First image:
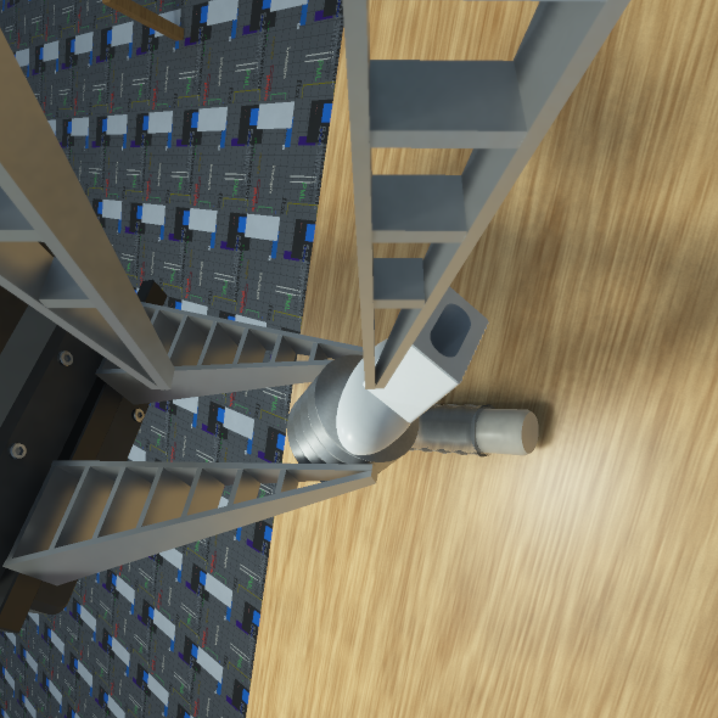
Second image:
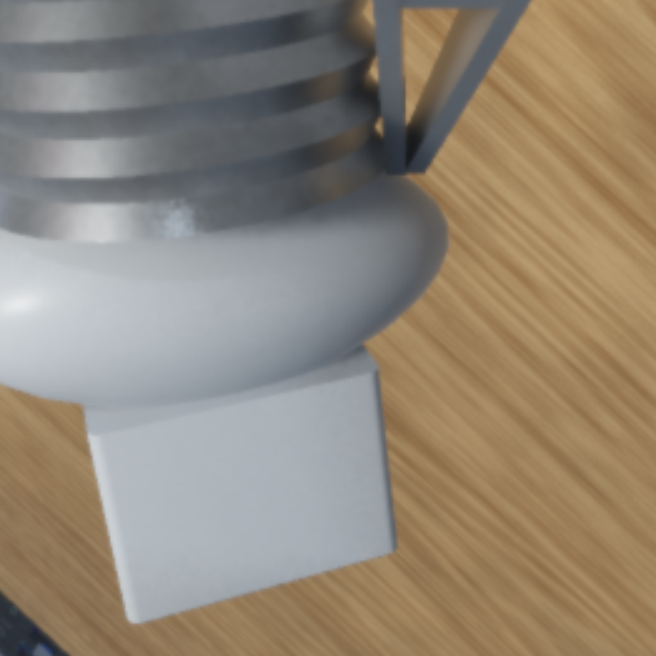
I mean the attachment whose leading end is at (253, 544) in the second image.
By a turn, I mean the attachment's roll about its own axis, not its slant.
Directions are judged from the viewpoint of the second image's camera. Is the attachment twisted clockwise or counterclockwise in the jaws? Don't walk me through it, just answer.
Counterclockwise

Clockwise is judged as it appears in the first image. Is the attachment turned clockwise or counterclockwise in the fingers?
Clockwise

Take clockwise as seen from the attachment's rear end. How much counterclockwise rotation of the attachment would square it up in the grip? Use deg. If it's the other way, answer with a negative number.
-19

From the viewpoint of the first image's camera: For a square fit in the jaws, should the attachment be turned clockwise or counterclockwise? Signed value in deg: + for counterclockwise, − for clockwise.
19
